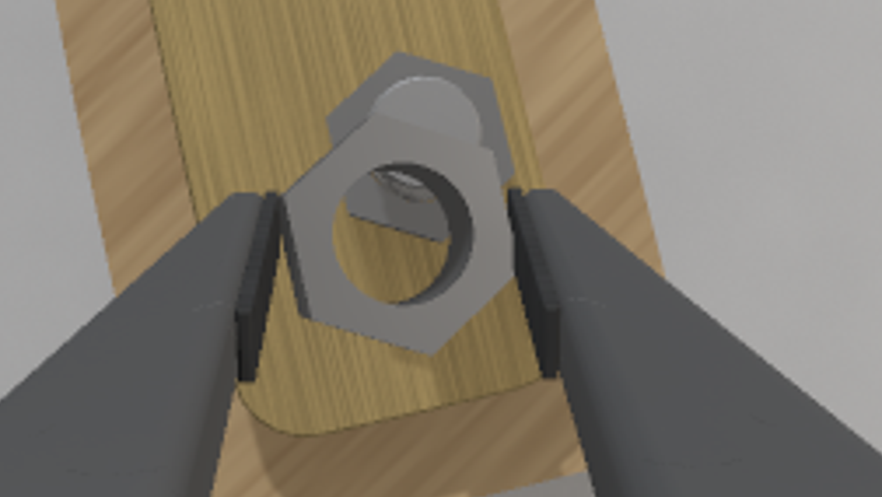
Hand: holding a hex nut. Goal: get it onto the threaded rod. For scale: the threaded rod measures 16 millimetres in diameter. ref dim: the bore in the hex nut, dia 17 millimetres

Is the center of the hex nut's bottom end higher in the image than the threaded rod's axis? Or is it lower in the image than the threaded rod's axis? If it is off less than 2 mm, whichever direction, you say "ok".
lower

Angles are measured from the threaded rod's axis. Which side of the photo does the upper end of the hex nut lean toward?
The right.

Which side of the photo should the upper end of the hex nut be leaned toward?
The left.

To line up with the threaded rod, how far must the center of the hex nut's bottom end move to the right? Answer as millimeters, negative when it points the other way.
5.4

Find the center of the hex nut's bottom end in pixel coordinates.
(383, 237)

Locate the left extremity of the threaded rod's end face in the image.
(370, 132)

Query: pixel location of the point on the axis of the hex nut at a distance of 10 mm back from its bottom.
(398, 235)

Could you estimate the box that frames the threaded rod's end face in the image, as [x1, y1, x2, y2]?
[371, 79, 477, 185]

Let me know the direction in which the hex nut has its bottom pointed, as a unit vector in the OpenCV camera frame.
[-0.19, 0.21, 0.96]

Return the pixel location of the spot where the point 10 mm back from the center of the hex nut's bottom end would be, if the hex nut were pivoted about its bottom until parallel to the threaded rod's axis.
(384, 235)

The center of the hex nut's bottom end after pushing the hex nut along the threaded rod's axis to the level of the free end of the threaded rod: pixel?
(383, 238)
